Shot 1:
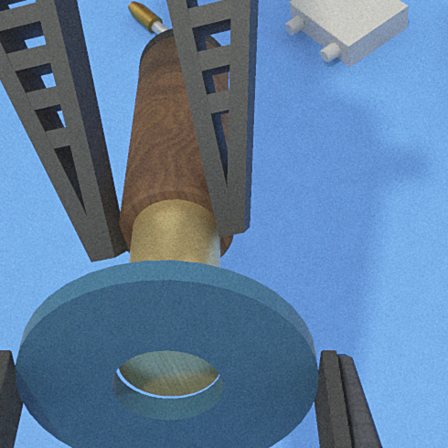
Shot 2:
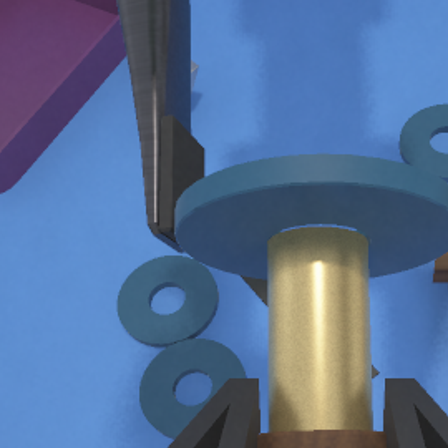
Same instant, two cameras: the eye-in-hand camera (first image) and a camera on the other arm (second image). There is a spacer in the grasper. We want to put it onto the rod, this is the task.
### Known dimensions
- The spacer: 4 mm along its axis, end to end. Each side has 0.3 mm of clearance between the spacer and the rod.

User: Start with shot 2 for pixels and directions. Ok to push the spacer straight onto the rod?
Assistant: Yes. It's lined up and straight, so push it straight on.
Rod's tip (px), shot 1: (169, 364)
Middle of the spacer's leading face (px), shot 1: (168, 365)
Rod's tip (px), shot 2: (317, 244)
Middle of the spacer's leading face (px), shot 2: (318, 243)
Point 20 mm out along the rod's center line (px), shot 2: (315, 132)
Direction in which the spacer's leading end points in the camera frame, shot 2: [0.02, 0.99, -0.16]
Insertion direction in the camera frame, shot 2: [0.02, 0.99, -0.16]
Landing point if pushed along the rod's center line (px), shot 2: (318, 244)
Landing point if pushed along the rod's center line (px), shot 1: (168, 364)
